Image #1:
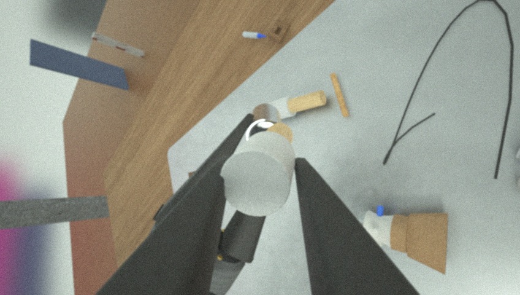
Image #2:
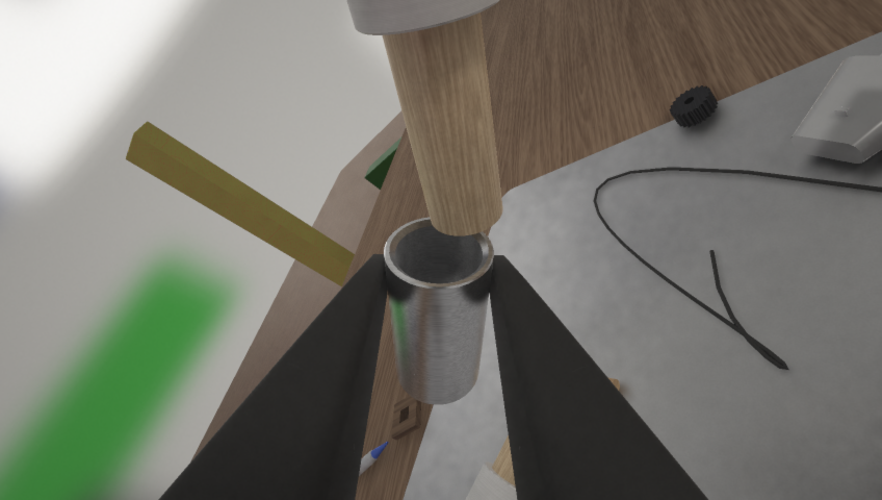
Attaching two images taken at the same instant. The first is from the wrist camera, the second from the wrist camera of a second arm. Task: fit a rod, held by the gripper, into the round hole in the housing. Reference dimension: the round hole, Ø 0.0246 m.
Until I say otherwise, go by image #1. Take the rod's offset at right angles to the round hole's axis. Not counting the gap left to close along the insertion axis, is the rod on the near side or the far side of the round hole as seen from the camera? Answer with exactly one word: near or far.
near
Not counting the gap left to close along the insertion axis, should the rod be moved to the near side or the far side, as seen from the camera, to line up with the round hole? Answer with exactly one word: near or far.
far
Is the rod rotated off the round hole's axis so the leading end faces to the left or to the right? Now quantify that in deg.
Right, 10°
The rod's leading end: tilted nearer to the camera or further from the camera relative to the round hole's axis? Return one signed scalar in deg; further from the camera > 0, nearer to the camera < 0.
7
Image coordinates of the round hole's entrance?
(265, 137)
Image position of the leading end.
(279, 136)
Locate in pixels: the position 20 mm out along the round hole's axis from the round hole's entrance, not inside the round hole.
(265, 147)
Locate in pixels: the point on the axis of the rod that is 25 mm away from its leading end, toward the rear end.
(274, 145)
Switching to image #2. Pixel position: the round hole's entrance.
(438, 248)
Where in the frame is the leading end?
(466, 212)
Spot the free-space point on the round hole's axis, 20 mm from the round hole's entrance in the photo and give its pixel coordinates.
(439, 186)
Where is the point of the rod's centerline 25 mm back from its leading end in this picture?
(450, 130)
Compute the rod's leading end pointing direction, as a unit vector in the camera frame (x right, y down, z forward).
[0.19, 0.74, 0.64]
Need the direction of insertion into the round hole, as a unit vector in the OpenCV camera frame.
[-0.01, 0.76, 0.65]
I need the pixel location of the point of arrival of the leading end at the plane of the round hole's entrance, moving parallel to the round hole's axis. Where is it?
(465, 229)
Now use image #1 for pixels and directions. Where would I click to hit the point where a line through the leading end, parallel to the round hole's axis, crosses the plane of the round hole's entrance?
(279, 133)
